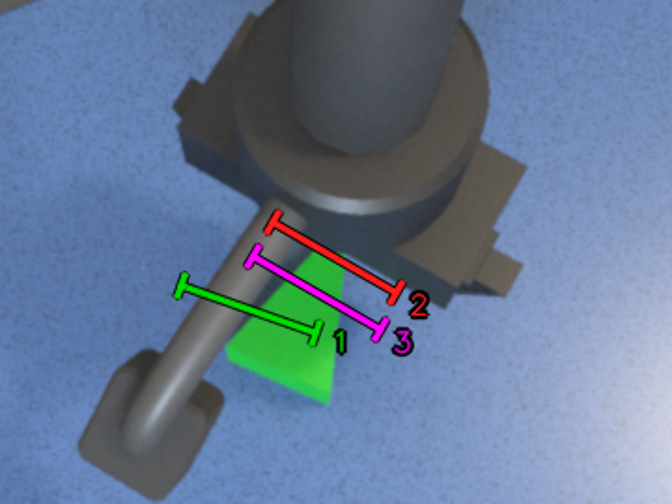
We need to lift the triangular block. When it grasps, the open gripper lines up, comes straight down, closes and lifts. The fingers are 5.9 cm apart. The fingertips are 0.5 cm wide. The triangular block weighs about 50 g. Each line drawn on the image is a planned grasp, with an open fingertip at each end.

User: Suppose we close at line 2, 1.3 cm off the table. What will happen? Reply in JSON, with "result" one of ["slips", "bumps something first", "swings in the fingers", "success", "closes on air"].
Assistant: {"result": "success"}
